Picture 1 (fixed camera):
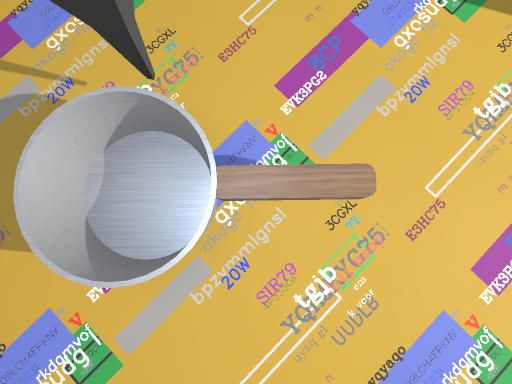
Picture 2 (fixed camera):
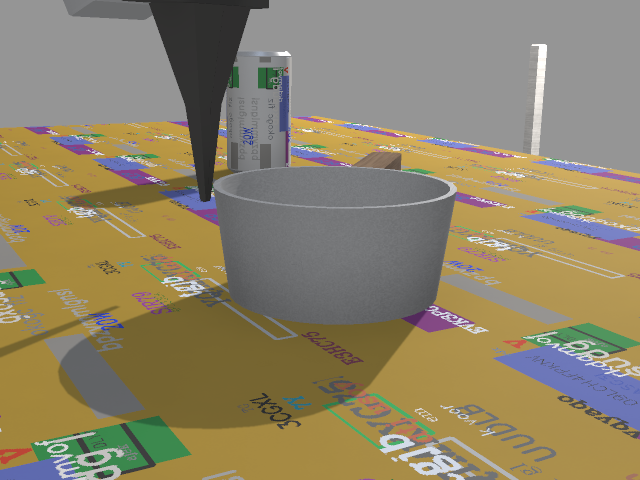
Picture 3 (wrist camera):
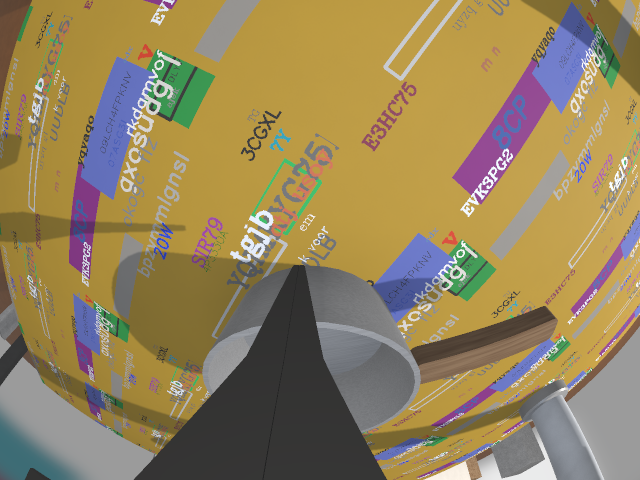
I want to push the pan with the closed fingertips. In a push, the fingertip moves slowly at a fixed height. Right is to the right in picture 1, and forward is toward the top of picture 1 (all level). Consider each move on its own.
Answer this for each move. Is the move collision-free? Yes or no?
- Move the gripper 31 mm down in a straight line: Yes
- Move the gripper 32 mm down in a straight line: Yes
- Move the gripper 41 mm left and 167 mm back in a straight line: No
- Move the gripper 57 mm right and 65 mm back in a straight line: No
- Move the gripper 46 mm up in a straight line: Yes
